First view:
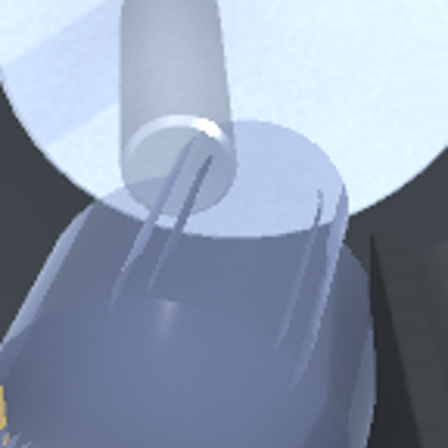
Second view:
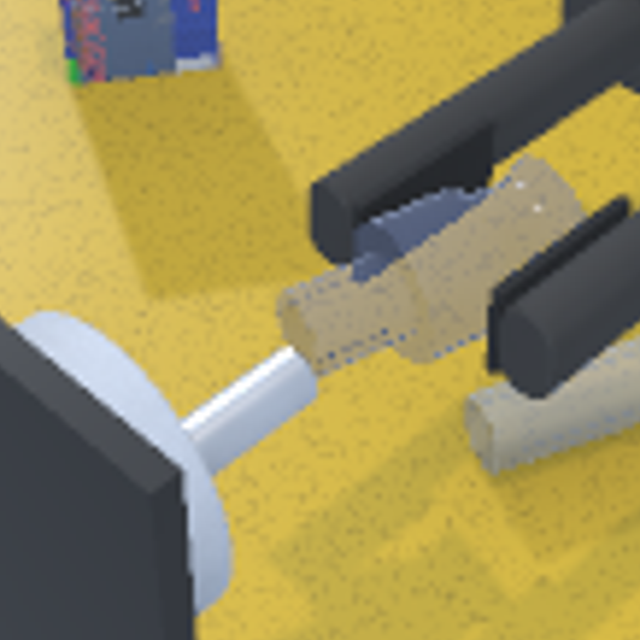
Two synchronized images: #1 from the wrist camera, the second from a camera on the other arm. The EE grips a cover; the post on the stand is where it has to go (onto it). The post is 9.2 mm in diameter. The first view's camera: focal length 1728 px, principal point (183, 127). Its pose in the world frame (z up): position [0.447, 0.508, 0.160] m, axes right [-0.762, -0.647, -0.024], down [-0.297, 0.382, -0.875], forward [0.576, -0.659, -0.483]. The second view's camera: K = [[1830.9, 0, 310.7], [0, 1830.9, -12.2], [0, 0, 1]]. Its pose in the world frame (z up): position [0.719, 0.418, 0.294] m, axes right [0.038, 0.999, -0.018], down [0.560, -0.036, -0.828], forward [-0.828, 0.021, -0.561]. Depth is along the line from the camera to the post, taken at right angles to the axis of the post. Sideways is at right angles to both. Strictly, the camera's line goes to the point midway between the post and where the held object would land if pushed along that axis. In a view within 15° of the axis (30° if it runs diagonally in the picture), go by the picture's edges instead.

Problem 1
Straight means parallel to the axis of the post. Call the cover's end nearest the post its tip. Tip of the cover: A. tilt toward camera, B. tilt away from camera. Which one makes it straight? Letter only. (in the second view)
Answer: A
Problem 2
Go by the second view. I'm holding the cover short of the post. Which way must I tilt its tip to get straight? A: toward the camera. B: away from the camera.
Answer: A
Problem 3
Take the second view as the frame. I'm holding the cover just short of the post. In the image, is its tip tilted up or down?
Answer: Up
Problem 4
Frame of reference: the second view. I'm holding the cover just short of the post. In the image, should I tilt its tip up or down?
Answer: Down
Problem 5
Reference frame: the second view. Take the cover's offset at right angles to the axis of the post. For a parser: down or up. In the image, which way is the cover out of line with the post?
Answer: up
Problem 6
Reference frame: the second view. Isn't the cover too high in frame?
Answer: Yes
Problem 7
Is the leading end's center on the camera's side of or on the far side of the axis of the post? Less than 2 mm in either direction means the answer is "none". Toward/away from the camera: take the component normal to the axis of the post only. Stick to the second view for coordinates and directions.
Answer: Far side
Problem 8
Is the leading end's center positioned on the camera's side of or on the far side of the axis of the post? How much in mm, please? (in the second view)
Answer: 3 mm to the far side
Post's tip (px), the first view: (179, 170)
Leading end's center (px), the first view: (257, 200)
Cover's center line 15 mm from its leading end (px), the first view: (216, 309)
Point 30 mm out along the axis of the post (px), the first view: (193, 411)
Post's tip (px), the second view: (299, 372)
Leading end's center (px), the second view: (297, 335)
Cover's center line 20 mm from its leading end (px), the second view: (407, 287)
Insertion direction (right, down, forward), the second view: [-0.71, 0.40, -0.57]
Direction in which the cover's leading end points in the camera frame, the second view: [-0.87, 0.31, -0.39]
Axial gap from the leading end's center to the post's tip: 5 mm
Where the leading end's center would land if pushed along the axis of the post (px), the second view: (273, 352)
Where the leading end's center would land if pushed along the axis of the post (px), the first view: (252, 166)
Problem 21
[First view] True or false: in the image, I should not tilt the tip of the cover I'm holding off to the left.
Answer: False
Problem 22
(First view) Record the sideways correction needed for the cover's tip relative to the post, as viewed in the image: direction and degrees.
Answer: Left, 14°
